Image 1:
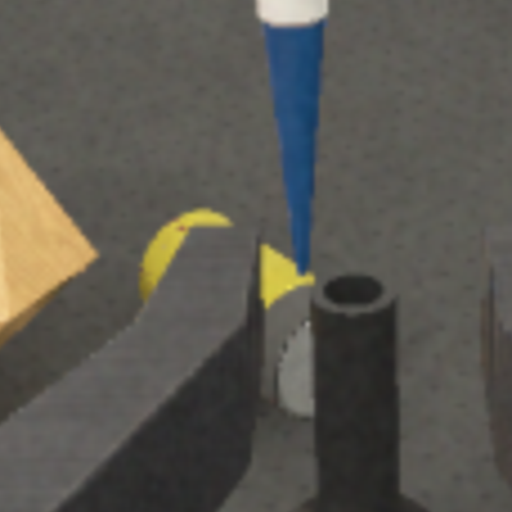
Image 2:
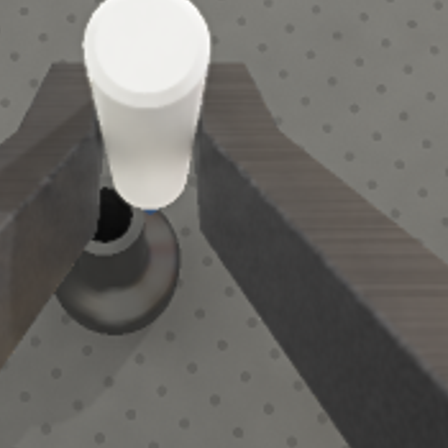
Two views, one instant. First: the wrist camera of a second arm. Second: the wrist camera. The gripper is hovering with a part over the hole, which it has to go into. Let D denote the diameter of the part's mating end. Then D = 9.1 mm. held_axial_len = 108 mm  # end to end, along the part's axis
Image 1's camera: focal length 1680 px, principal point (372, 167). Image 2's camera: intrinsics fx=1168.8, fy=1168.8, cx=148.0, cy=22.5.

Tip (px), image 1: (302, 273)
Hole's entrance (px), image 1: (353, 290)
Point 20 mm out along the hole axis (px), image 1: (350, 174)
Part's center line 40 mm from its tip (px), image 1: (293, 22)
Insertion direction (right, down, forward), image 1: [0.01, 0.89, 0.46]
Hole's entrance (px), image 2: (104, 214)
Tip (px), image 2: (150, 208)
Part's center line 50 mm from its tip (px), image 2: (149, 161)
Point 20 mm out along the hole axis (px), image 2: (100, 191)
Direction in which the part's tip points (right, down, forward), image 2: [0.00, 0.27, 0.96]
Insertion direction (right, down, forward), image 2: [0.00, 0.34, 0.94]
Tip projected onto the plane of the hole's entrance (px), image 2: (150, 213)
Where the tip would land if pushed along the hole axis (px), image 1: (303, 293)

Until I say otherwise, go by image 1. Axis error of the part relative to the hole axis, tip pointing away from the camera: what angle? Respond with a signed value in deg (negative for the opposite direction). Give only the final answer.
-4

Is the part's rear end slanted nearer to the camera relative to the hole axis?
No

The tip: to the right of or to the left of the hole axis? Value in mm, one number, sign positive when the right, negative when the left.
-7.8

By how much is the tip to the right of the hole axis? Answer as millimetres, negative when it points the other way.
-7.8

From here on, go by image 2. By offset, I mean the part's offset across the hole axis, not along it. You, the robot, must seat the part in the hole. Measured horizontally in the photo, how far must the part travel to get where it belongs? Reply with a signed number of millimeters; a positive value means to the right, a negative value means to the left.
-7.8 mm

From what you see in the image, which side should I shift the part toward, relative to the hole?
The left
